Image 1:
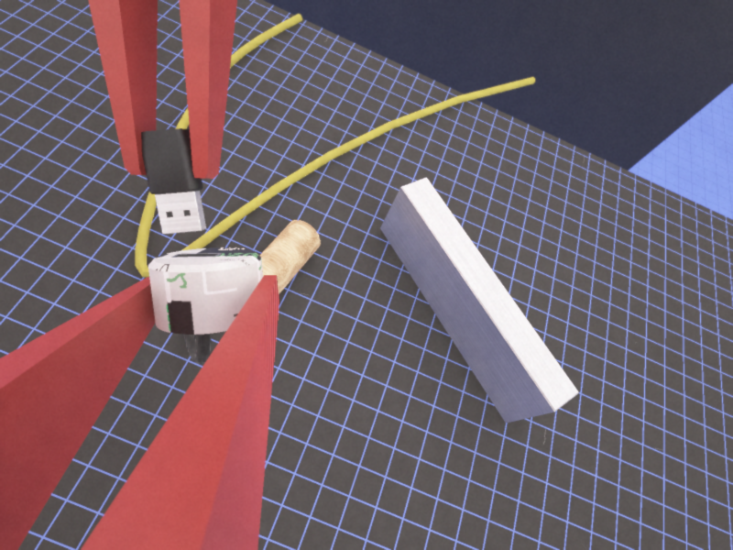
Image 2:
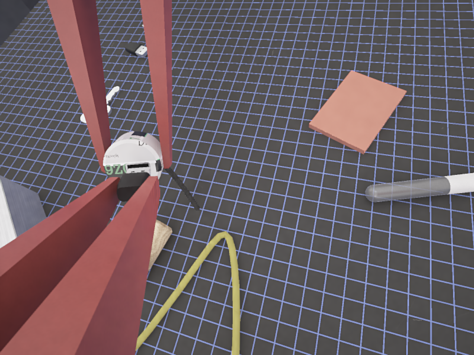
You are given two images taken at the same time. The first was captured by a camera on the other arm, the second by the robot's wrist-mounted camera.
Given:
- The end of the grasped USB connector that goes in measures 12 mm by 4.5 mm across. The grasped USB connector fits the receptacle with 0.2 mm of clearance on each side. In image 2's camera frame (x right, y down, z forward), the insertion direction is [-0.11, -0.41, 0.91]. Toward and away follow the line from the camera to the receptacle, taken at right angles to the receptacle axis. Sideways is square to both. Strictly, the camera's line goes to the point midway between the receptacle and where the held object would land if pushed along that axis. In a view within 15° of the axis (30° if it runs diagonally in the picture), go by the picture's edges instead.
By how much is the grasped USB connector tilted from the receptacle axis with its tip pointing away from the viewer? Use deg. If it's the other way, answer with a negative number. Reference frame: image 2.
4
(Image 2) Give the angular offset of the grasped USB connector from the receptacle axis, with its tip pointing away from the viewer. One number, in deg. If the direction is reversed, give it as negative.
4
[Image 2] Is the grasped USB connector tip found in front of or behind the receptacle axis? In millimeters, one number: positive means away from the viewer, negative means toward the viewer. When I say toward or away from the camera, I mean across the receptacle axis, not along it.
-2
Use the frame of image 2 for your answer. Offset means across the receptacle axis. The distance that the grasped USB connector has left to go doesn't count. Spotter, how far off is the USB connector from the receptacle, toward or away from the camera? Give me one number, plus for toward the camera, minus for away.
+2 mm
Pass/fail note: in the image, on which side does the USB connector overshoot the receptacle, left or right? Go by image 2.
Right
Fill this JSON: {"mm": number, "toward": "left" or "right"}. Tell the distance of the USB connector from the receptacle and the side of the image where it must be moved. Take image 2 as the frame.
{"mm": 2, "toward": "left"}
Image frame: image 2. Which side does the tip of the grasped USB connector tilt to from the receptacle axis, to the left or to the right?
left
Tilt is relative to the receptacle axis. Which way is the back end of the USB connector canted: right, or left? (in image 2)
It's canted right.
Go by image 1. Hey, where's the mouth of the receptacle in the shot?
x=196, y=255
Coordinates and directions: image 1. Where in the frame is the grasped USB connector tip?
x=184, y=231
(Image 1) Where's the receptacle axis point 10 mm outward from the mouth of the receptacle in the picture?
x=193, y=223
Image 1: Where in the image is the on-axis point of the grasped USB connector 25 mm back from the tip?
x=168, y=147
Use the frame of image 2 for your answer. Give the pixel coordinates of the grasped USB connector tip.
x=139, y=171
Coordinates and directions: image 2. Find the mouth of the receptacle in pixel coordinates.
x=138, y=167
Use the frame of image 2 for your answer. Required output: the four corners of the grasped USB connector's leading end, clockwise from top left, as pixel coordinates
x=128, y=168, x=150, y=166, x=151, y=174, x=129, y=176
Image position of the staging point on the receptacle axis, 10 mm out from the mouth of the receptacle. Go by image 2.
x=134, y=174
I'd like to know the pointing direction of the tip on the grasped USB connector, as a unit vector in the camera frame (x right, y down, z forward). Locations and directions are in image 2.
[-0.18, -0.38, 0.91]
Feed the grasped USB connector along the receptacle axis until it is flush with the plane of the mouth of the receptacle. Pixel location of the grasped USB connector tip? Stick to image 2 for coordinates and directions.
x=142, y=166
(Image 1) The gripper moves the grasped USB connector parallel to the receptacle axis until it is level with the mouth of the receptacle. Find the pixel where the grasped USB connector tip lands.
x=187, y=255
